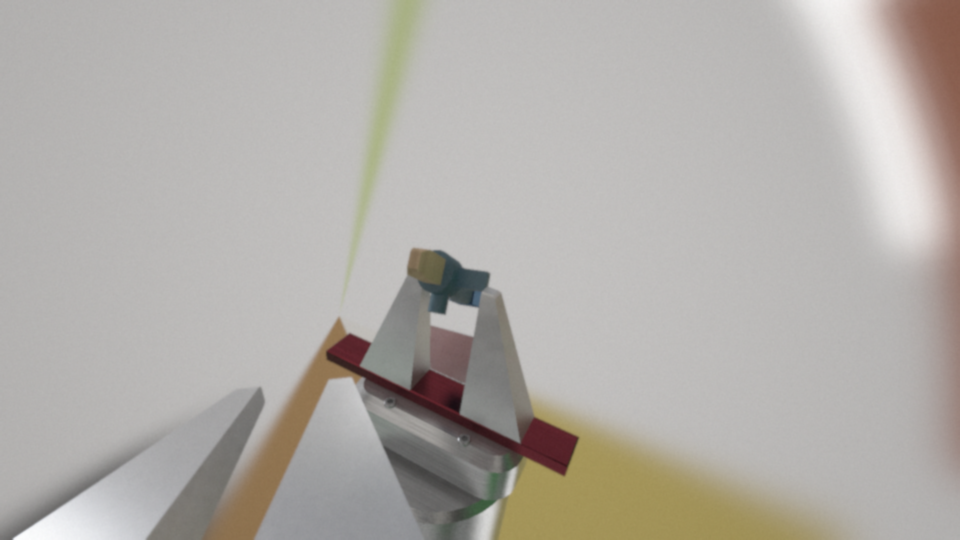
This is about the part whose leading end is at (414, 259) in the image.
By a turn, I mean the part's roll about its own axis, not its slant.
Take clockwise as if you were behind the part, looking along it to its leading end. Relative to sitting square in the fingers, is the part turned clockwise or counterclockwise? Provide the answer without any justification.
clockwise
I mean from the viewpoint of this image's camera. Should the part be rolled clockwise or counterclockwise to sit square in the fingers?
clockwise
